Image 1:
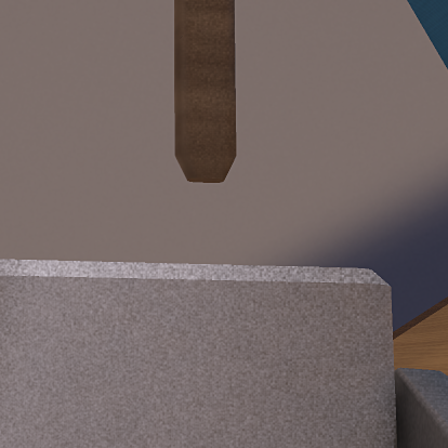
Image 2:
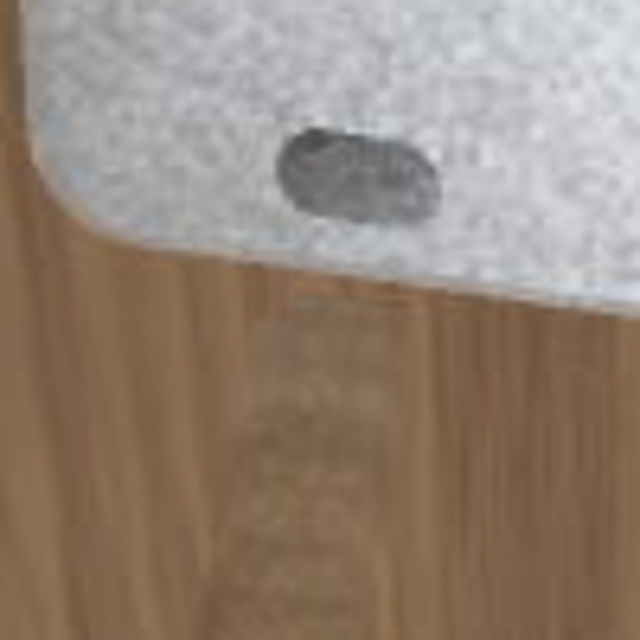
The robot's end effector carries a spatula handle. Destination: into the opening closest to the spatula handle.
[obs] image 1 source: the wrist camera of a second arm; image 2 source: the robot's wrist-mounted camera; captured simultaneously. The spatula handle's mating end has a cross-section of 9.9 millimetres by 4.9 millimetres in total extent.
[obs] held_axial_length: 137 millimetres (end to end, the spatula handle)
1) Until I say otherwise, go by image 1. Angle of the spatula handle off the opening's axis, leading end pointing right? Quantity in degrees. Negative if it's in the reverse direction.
-0.3

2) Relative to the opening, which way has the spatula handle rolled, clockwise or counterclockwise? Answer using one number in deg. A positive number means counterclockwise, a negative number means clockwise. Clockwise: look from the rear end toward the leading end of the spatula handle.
0.0

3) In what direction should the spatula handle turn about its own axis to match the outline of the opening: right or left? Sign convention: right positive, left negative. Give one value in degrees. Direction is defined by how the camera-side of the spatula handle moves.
0.0

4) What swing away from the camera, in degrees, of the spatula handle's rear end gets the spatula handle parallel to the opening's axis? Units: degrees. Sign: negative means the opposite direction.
-0.2
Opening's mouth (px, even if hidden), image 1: (207, 281)
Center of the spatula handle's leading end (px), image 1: (205, 180)
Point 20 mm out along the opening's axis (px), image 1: (205, 156)
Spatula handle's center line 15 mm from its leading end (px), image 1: (205, 89)
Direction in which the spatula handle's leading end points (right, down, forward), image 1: [-0.01, 0.99, -0.13]
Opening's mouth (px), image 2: (358, 179)
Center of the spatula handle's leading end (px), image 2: (338, 316)
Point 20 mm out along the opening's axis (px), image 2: (333, 344)
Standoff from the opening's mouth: 16 mm
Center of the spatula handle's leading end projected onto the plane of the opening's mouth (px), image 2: (357, 184)
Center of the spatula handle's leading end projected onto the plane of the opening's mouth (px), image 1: (206, 282)

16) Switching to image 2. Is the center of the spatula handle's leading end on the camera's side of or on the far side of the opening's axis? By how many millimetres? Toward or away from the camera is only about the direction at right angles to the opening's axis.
0 mm

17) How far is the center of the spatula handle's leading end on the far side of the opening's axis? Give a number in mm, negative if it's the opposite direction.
0
